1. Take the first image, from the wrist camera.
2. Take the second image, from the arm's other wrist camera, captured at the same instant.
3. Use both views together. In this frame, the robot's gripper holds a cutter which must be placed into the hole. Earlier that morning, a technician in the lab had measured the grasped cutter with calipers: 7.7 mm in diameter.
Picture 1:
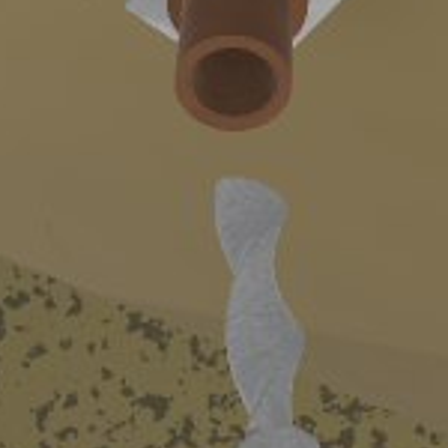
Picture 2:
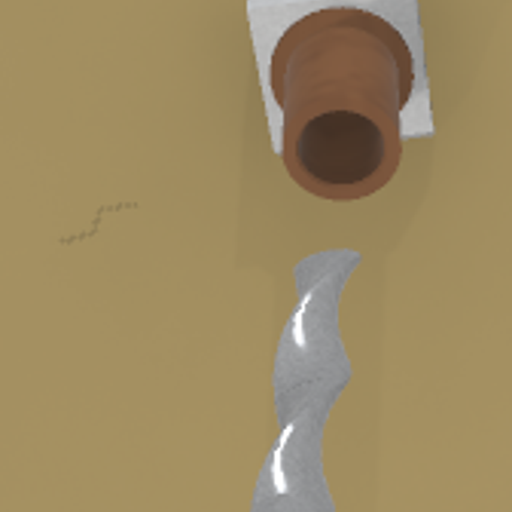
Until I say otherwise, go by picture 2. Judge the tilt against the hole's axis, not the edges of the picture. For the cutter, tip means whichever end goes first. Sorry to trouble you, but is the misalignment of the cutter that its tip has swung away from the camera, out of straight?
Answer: No
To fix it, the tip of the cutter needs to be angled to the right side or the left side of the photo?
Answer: It needs to be angled to the left side.
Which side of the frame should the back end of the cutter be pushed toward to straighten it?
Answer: Right
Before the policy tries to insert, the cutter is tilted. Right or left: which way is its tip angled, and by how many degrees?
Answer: Right, 4 degrees
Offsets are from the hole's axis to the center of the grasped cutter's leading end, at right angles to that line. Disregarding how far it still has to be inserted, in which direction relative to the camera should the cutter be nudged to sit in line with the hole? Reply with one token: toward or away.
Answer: toward
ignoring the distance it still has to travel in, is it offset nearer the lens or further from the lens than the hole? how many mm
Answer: further from the lens, 1.8 mm
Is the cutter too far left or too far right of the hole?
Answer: left
